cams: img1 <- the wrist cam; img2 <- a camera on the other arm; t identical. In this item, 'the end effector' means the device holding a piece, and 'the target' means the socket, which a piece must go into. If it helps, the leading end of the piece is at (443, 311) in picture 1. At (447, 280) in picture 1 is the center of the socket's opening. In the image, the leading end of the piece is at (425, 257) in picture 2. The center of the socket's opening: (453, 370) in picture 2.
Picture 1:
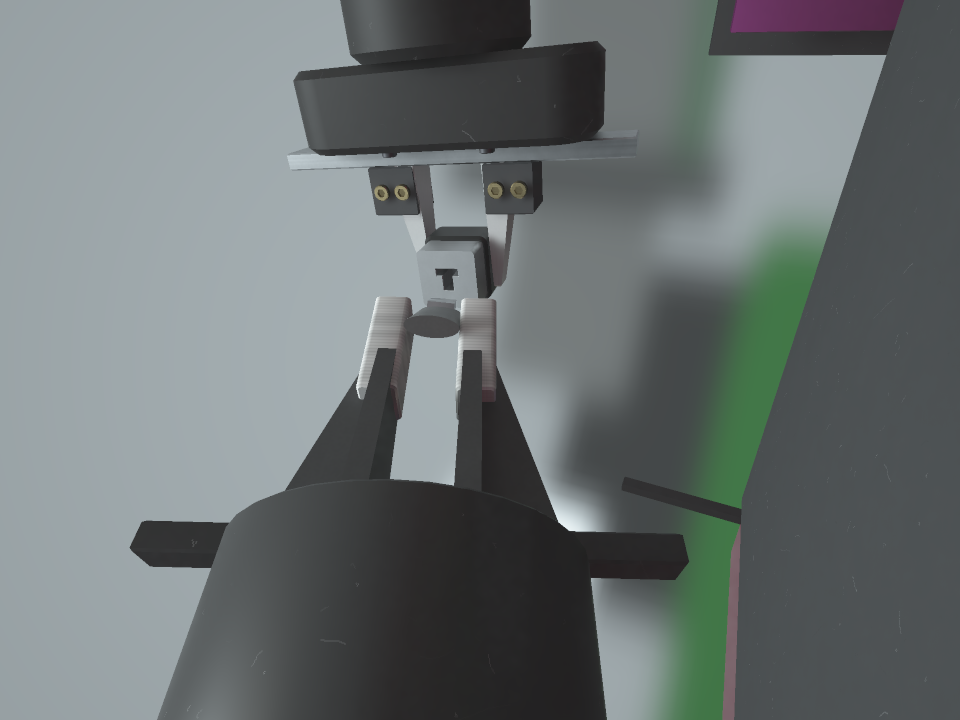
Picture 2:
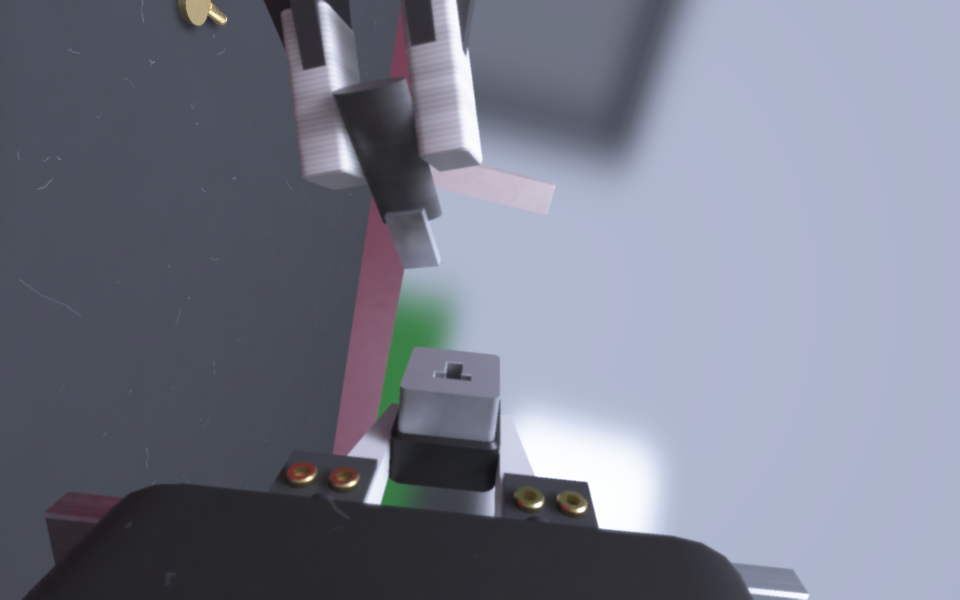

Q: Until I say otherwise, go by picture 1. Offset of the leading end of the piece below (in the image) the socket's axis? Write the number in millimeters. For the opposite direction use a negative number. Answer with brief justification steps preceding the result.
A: Tip at (443, 311), socket at (447, 280)
Gap along the axis ≈ 26.4 mm
Pushed straight in, it lands at (469, 278)
Its miss has a component of 3.9 px toward the top of the picture
Scale that way ≈ 2.62 px/mm
Offset = 3.9 / 2.62 = 1.5 mm
Answer: -1.5

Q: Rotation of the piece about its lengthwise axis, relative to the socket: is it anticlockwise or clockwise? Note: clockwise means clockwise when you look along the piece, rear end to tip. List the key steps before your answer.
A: Across its tip, its midline runs from (431, 309) to (456, 312)
Matched to the socket, that would run from (431, 311) to (456, 310)
So it's rolled about 8° clockwise
Answer: clockwise

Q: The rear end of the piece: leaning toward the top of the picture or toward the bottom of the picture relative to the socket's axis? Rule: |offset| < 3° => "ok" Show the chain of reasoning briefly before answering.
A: Tip at (443, 311)
30 mm back along its center line: (434, 323)
If it were straight, that would be at (404, 359)
The difference has a component of 35.1 px toward the top of the picture
At about 3.33 px/mm, that's 35.1 / 3.33 = 10.5 mm
Its rear end leans asin(10.5 / 30) = 20° that way, so its tip points toward the bottom of the picture
Answer: up

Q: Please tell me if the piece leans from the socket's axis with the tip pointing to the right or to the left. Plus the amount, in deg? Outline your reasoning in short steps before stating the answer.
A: Tip at (443, 311)
30 mm back along its center line: (434, 323)
If it were straight, that would be at (404, 359)
The difference has a component of 27.9 px to the right
At about 3.6 px/mm, that's 27.9 / 3.6 = 7.7 mm
Its rear end leans asin(7.7 / 30) = 15° that way, so its tip points to the left
Answer: left, 15°

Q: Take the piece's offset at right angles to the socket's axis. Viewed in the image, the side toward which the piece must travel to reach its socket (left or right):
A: Left

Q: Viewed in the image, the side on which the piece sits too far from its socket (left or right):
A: Right

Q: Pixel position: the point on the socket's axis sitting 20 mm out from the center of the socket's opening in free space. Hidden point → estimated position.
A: (427, 303)

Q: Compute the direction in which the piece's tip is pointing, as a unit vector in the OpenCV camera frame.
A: [0.01, -0.20, 0.98]

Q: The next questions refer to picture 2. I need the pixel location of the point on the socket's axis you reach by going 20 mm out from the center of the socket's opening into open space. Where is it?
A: (461, 288)

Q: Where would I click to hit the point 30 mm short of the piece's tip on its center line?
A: (380, 121)

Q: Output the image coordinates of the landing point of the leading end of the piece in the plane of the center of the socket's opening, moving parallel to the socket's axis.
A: (417, 367)
